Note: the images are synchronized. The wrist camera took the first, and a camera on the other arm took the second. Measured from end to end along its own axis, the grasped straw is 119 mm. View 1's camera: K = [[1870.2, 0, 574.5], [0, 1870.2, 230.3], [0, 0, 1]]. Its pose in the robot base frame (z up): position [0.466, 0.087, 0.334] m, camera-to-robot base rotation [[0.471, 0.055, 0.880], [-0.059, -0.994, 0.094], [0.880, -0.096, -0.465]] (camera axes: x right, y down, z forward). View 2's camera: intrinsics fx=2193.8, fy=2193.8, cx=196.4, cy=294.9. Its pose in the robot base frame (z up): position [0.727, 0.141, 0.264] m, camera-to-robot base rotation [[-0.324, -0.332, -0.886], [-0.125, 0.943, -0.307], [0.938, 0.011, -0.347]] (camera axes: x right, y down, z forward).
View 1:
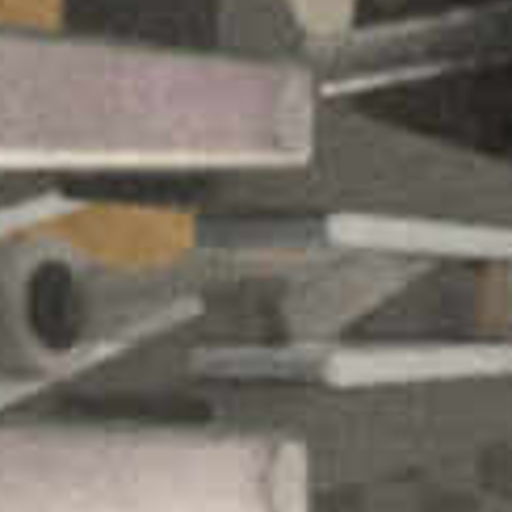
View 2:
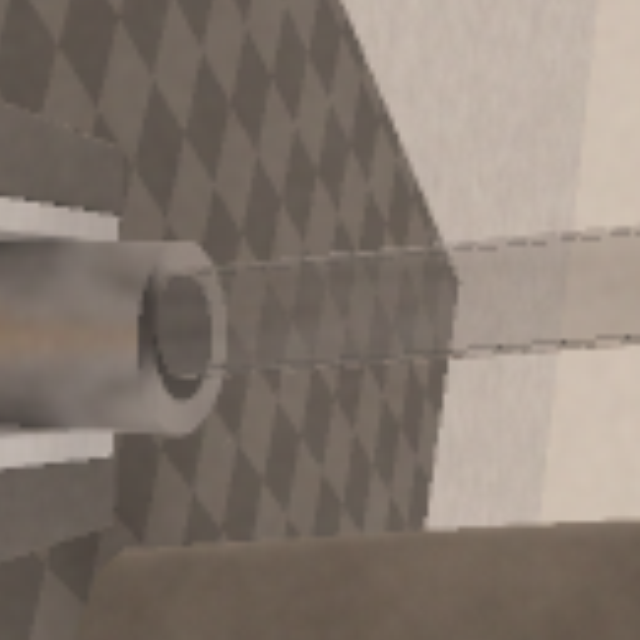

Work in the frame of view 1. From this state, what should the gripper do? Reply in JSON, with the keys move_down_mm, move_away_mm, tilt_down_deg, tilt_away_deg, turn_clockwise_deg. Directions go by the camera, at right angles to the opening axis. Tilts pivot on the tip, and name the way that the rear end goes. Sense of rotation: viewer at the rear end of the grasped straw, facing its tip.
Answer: {"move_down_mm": -0.2, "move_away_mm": -3.6, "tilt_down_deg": -6, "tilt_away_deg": 2, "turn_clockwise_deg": 0}
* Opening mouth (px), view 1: [55, 306]
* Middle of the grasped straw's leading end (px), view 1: [91, 303]
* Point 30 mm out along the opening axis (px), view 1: [345, 265]
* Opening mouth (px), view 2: [183, 337]
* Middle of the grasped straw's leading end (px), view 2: [177, 324]
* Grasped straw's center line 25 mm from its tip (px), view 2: [547, 292]
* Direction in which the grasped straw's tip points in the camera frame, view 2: [-0.91, 0.08, 0.40]
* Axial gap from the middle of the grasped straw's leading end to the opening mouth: 1.3 mm
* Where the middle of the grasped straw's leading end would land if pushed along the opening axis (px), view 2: [160, 323]
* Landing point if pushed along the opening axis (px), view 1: [79, 304]
